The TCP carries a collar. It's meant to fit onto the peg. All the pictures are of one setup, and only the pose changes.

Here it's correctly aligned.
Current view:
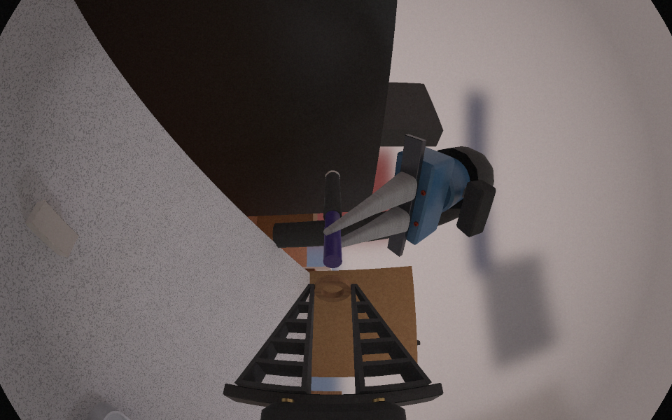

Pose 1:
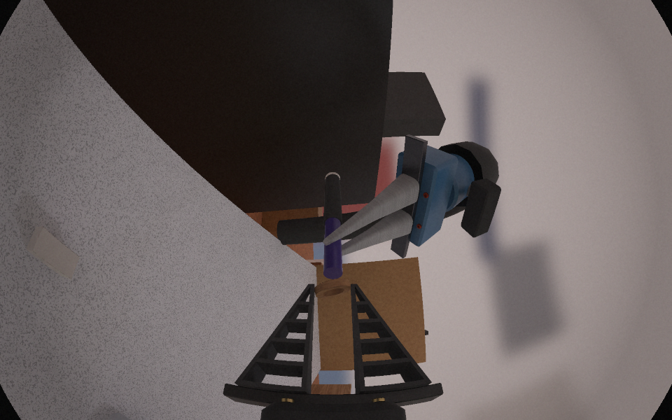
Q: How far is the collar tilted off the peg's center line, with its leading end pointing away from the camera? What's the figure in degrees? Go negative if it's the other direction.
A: -17

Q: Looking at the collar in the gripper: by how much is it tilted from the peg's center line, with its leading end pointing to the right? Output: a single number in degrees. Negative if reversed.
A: -13

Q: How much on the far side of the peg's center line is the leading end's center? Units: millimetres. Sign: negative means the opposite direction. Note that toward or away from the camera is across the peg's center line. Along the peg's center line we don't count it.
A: -4.4

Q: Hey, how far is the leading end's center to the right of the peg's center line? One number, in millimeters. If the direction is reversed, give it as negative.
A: -0.8
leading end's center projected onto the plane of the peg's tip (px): (331, 269)
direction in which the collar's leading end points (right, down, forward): [-0.23, -0.78, 0.58]
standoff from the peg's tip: 12.9 mm
